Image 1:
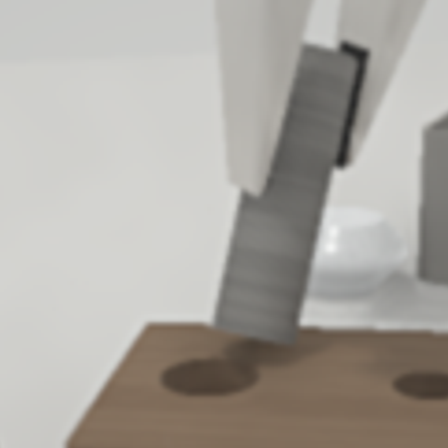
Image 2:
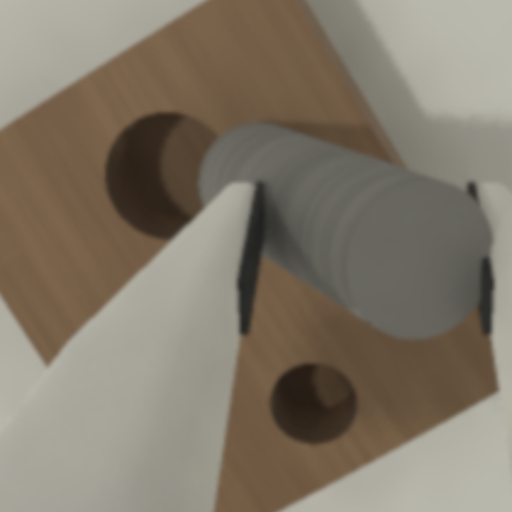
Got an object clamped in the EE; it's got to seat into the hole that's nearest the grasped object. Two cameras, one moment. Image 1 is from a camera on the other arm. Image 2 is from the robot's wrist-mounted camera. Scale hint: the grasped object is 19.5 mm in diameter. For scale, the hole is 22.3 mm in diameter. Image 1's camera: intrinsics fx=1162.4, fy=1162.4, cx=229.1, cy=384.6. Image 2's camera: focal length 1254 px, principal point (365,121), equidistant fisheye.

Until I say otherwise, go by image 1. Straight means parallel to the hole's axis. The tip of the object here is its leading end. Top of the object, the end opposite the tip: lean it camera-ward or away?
Camera-ward
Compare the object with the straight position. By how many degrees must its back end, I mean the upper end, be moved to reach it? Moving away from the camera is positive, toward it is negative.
-18°
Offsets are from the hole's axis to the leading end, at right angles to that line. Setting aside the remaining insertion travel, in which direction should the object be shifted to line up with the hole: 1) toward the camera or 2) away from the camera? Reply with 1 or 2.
1
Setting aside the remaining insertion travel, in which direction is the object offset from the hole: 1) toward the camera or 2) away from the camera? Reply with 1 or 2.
2
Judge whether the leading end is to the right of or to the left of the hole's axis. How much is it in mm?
Right, 9.9 mm
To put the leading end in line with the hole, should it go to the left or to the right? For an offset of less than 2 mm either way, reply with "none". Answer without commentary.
Left
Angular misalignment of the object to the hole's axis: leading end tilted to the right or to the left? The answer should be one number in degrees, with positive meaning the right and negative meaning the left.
-14
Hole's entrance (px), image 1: (209,376)
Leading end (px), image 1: (253,335)
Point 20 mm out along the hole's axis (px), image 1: (206,290)
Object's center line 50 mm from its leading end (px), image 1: (300,117)
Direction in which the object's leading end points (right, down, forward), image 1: [-0.21, 0.97, 0.08]
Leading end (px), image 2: (255,180)
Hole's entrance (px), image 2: (168,176)
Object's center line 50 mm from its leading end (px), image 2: (375,238)
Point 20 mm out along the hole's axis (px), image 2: (148,199)
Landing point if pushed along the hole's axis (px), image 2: (258,175)
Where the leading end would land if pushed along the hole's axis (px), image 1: (253,355)
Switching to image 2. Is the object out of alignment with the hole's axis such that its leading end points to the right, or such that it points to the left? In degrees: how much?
Left, 23°
